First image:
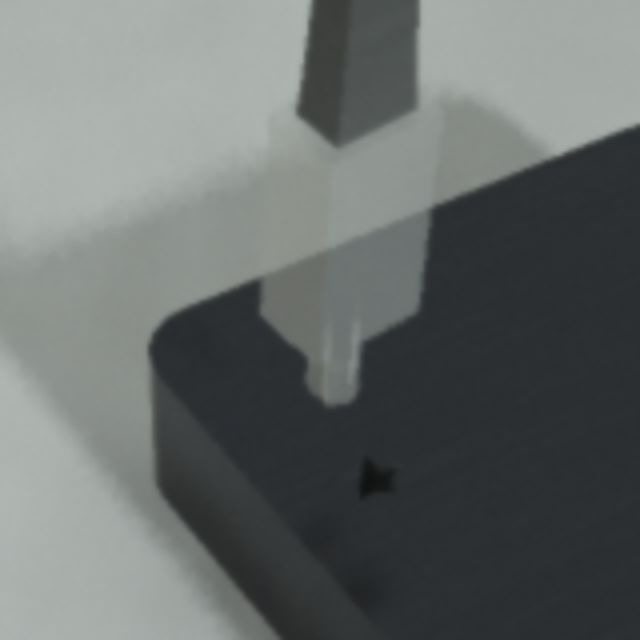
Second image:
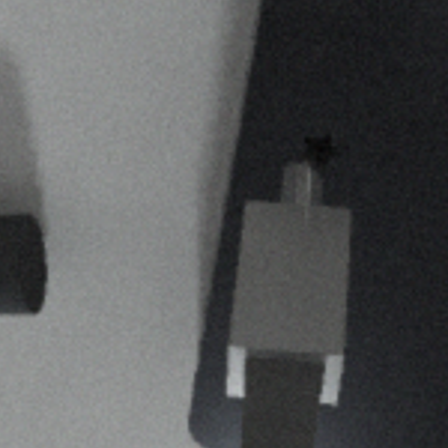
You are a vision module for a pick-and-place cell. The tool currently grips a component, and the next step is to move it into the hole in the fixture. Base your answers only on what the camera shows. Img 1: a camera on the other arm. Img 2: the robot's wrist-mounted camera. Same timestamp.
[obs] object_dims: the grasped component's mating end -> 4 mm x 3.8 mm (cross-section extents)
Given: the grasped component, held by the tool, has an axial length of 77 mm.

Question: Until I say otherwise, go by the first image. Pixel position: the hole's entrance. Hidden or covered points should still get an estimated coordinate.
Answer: (372, 477)
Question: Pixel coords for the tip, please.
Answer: (332, 396)
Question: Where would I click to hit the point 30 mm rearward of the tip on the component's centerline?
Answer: (361, 49)
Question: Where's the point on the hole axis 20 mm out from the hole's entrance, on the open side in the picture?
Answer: (387, 269)
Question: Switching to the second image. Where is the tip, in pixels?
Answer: (301, 170)
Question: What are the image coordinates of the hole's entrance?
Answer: (320, 151)
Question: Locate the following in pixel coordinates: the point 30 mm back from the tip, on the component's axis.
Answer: (279, 419)
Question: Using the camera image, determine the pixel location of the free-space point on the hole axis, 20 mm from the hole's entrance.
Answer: (311, 290)
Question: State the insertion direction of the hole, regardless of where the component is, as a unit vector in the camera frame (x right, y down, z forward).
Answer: [0.10, -0.81, 0.58]
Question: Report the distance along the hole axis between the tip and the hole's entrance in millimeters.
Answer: 7 mm
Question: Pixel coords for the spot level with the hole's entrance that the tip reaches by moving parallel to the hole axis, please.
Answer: (305, 123)
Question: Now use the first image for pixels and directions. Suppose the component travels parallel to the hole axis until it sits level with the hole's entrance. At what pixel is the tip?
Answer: (329, 465)
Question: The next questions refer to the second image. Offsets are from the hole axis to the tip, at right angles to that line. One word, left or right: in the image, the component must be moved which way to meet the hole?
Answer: right
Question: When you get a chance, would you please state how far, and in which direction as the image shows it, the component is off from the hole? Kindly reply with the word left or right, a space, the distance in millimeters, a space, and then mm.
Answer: left 2 mm
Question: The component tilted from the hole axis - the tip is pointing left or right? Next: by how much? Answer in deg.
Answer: 0°
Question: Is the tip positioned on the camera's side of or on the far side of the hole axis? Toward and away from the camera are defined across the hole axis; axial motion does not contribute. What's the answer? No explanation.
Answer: Camera's side
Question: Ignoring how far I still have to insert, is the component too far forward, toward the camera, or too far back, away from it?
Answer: It's too far forward.
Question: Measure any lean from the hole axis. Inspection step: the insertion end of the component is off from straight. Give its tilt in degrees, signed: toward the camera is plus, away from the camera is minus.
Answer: 3°
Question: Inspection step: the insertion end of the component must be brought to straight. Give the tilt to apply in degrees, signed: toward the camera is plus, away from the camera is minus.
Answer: -3°
